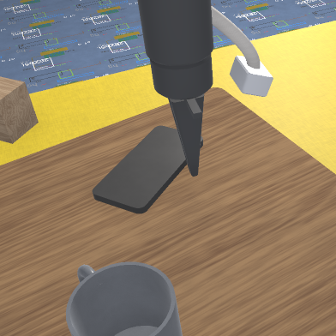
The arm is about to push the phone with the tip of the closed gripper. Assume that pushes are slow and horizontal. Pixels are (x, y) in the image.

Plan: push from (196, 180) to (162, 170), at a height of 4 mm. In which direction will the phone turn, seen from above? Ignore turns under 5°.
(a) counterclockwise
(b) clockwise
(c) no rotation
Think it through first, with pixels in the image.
In the image, it goes mostly left.
The center of mass is at (150, 166).
The push's line passes through the center of mass.
Pushing left, through the center of mass, slides it with almost no turn.
Answer: c
